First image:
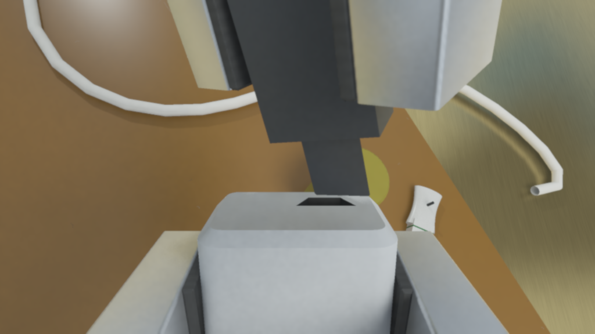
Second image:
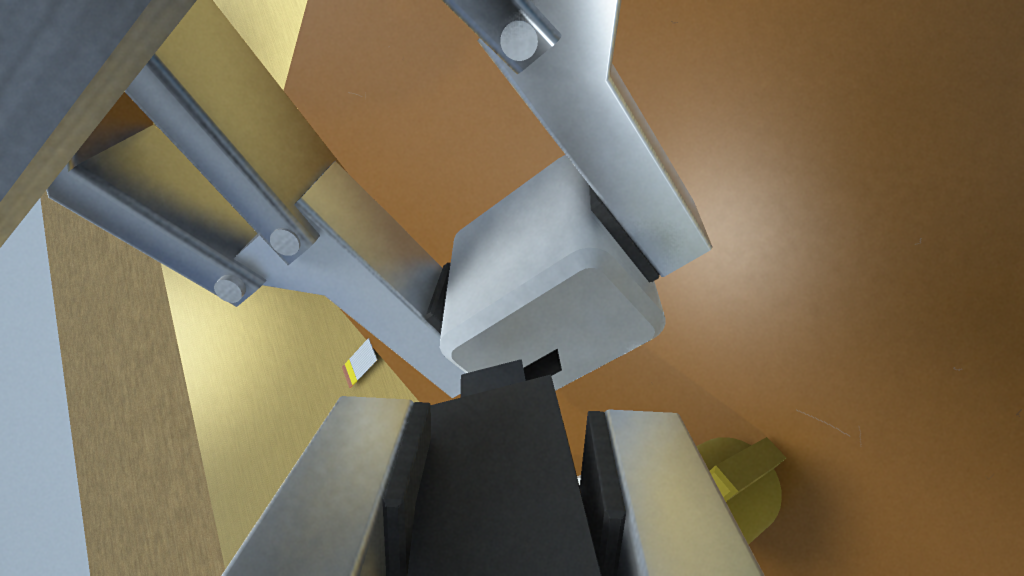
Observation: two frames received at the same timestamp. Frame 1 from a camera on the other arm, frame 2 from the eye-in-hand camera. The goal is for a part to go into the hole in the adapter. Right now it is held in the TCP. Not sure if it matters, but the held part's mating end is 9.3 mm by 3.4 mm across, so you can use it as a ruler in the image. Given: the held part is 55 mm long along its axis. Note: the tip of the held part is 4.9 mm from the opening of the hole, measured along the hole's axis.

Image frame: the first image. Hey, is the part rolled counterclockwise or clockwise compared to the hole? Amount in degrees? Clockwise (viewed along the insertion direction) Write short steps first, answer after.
Across its tip, its midline runs from [320, 189] to [371, 190]
Matched to the hole, that would run from [318, 196] to [371, 184]
So it's rolled about 26° clockwise
Answer: clockwise, 26°
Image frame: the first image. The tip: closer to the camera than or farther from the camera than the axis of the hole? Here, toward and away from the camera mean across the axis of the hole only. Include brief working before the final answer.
The first image: tip at [344, 190], hole at [325, 201]
The second image: tip at [494, 375], hole at [538, 371]
Let g be the gap along the axis, d the offset away from the first image's camera, and s the offset to the right in the first image
s ≈ 3.3 mm
In the first image it looks 1.9 mm out along the axis: 0.94 g + 0.35 d - 0.01 s = 1.9
In the second image it looks -6.6 mm across the axis (right is positive): 0.5 d - 0.87 s = -6.6
Solving: g = 4.8 mm, d = -7.5 mm
Answer: closer
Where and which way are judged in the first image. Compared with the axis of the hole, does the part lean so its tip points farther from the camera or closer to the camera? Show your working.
If it were straight, the part would be seen about 71° from end-on
It's seen about 60° from end-on
Its back end leans 71 - 60 = 11° closer to the camera, so its tip points farther from the camera
Answer: farther
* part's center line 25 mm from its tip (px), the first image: [310, 30]
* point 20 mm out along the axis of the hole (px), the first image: [327, 93]
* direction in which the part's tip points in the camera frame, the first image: [0.24, 0.88, 0.42]
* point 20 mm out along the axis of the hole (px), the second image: [543, 482]
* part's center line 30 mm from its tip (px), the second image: [506, 528]
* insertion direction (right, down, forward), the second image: [0.00, -0.63, 0.77]
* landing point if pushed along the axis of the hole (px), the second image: [494, 352]
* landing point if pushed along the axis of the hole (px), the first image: [343, 218]
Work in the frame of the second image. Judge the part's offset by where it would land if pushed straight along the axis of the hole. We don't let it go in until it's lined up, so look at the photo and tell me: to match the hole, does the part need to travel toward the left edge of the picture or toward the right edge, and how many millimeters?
Toward the right edge, 6.8 mm
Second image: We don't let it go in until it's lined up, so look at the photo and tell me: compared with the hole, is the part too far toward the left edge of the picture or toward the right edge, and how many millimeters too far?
Toward the left edge, 6.8 mm
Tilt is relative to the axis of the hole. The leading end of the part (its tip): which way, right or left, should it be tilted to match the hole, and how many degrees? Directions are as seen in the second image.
Right, 4°
